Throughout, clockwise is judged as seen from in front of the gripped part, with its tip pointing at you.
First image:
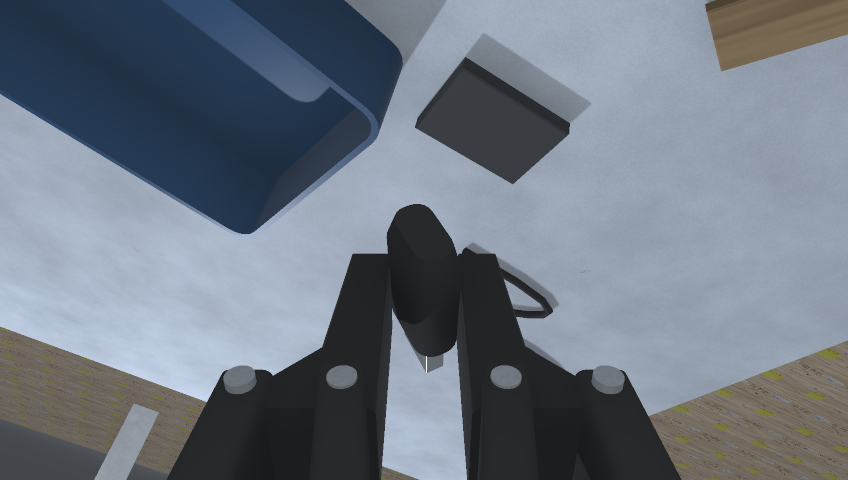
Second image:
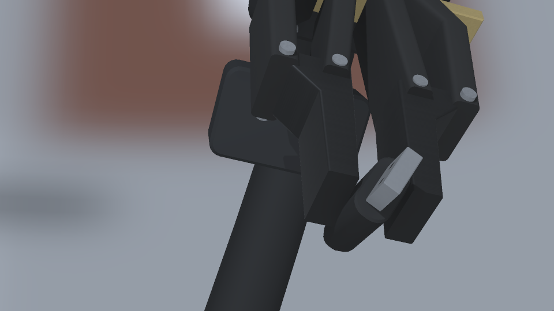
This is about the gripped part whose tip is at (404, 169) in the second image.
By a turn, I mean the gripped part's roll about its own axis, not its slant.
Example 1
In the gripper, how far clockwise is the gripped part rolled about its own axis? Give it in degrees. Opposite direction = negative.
27
